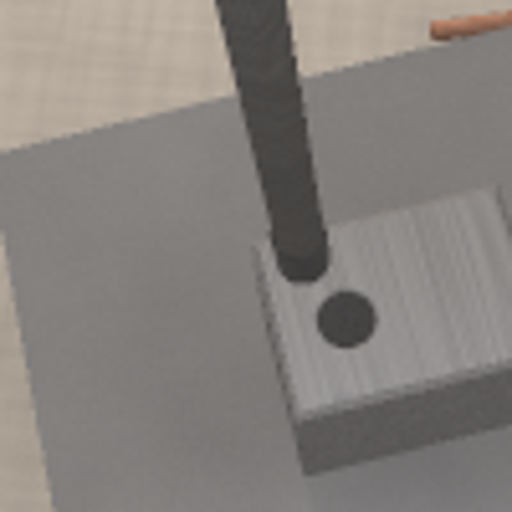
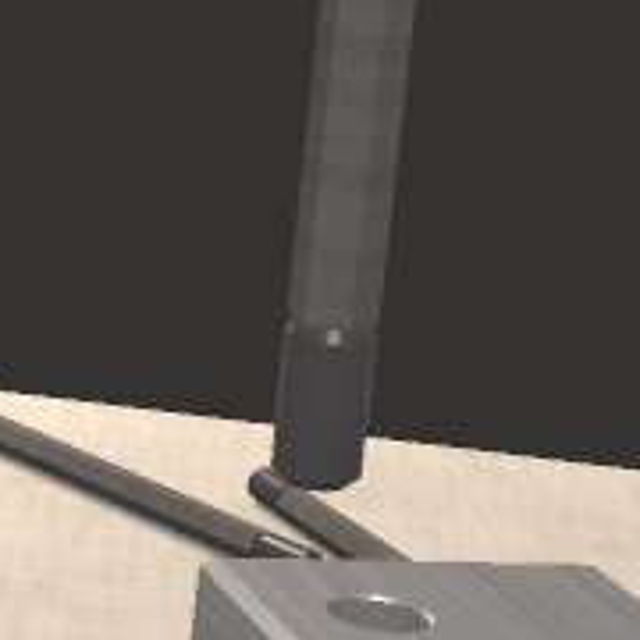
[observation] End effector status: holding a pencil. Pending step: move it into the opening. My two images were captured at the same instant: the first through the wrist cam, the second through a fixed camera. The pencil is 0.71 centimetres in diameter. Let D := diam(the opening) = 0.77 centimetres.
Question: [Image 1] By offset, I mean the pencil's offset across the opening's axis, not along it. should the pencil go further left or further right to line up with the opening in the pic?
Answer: further right
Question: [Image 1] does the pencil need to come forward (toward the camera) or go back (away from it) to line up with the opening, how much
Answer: forward, 6 mm
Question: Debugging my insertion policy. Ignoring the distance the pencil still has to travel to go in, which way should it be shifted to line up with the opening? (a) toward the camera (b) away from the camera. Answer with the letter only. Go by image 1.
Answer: a
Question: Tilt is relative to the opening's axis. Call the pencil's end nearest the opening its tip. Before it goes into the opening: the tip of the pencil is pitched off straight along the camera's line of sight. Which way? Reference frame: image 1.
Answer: Away from the lens
